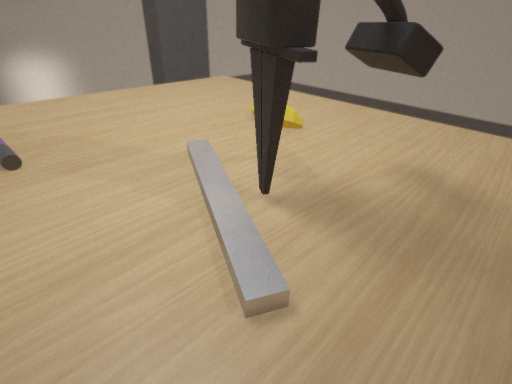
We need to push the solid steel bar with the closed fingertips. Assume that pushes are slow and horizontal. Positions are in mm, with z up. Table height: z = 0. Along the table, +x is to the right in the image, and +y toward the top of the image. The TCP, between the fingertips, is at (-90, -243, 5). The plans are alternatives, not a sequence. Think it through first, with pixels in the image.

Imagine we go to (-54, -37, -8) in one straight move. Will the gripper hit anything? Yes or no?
Path of the gripper's tip: (264, 192) to (284, 129)
Height above the table: 5 mm to -8 mm
After 85 mm, a finger hits the table at (277, 158).
Answer: Yes

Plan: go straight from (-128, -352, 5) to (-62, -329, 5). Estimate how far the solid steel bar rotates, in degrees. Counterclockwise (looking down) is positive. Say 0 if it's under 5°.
Center of mass: (219, 195)
Path: (200, 289) to (310, 263)
Looking along the push, its line passes 93 mm right of the center of mass.
Pushing on the right turns it counterclockwise.
Answer: 20

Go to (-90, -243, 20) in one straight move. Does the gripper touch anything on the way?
Path of the gripper's tip: (264, 192) to (264, 177)
Height above the table: 5 mm to 20 mm
Nothing is in the way.
Answer: No.

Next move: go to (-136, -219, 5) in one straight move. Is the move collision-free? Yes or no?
Path of the gripper's tip: (264, 192) to (215, 178)
Height above the table: 5 mm to 5 mm
After 35 mm, a finger hits the solid steel bar at (227, 174).
Answer: No

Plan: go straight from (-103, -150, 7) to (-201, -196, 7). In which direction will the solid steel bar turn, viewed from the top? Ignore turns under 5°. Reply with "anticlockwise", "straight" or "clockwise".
Center of mass: (219, 195)
Path: (250, 148) to (153, 164)
Looking along the push, its line passes 83 mm right of the center of mass.
Pushing on the right turns it counterclockwise.
Answer: anticlockwise

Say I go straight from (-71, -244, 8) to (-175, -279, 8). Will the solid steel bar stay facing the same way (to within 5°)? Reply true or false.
Center of mass: (219, 195)
Path: (285, 190) to (155, 210)
Looking along the push, its line passes 9 mm left of the center of mass.
Pushing on the left turns it clockwise.
Answer: false

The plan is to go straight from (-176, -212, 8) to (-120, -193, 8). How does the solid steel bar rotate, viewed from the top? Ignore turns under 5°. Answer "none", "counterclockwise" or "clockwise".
Center of mass: (219, 195)
Path: (174, 171) to (233, 164)
Looking along the push, its line passes 54 mm left of the center of mass.
Pushing on the left turns it clockwise.
Answer: clockwise

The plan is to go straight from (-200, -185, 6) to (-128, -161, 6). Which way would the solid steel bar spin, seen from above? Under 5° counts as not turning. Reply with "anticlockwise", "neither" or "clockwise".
Center of mass: (219, 195)
Path: (157, 160) to (228, 152)
Looking along the push, its line passes 88 mm left of the center of mass.
Pushing on the left turns it clockwise.
Answer: clockwise
